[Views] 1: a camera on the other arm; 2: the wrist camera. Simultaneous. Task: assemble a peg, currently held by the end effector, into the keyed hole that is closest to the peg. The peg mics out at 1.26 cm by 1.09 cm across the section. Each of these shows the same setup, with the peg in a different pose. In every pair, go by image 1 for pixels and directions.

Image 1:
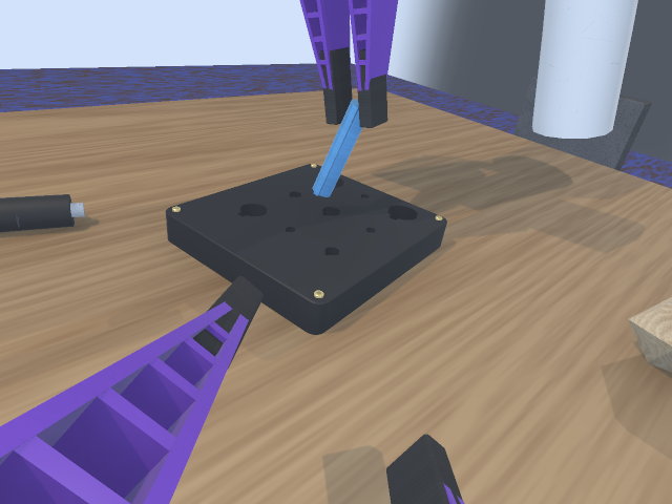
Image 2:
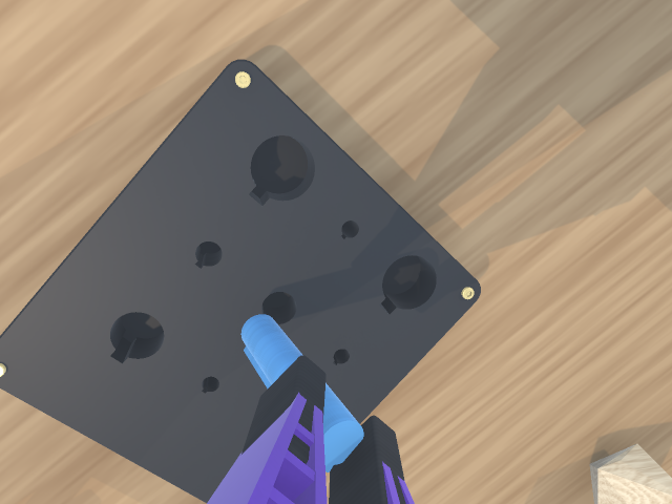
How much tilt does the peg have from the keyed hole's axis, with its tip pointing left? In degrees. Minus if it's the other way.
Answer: 16
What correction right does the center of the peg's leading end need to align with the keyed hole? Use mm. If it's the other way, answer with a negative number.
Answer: 6.8
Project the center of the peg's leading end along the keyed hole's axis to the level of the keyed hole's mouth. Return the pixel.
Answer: x=319, y=211
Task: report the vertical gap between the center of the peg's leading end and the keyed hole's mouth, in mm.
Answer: 12.7 mm

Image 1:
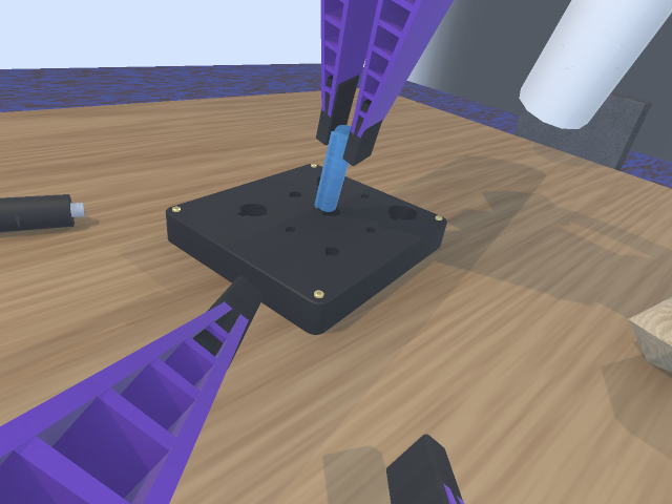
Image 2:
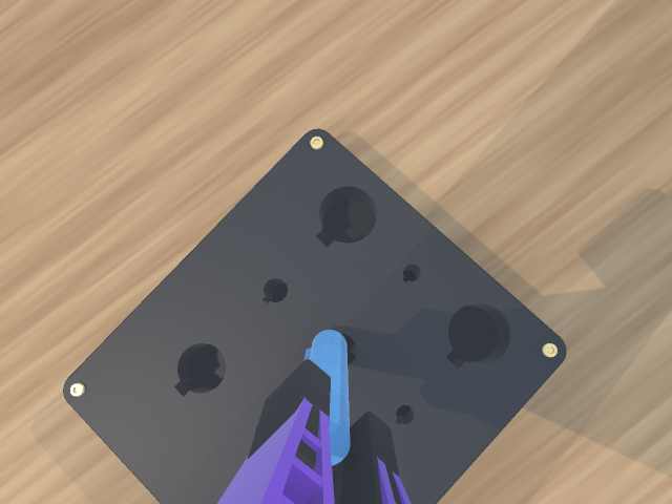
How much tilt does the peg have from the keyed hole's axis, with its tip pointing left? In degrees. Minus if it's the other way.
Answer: 5
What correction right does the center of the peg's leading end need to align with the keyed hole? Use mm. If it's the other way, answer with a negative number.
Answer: 2.9
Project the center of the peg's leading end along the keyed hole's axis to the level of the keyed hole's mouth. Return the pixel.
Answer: x=326, y=209
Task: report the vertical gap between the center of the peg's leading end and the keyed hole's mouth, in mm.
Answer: 3.1 mm

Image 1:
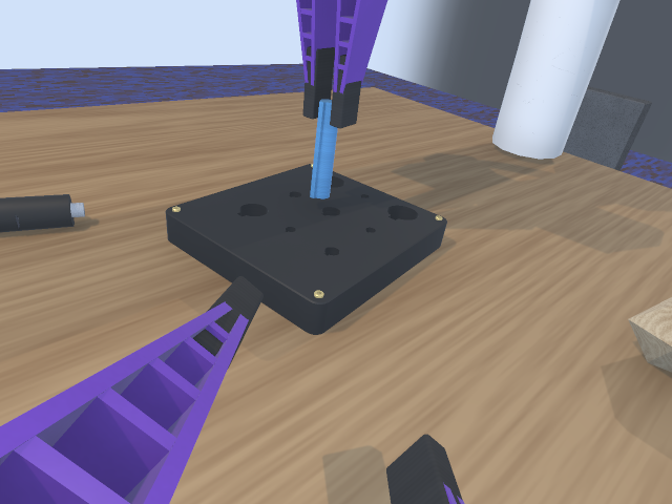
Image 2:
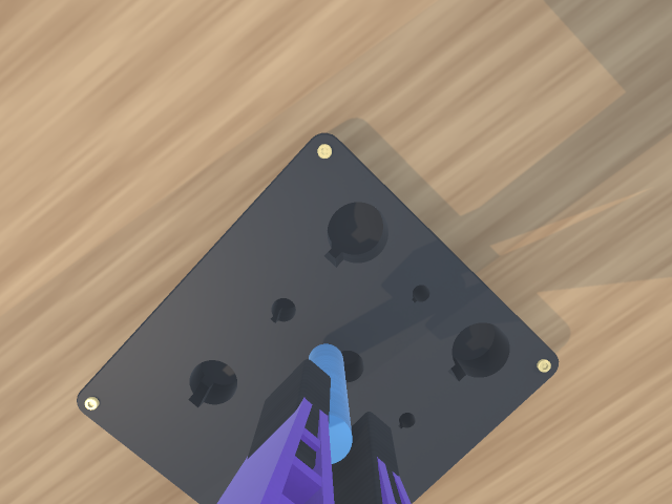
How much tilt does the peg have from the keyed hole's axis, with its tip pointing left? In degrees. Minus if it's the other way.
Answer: 0
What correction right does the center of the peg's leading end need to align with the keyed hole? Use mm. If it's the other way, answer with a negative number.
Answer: 7.5
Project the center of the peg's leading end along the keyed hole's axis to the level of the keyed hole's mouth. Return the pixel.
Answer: x=318, y=206
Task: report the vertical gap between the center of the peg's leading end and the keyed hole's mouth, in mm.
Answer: 7.2 mm
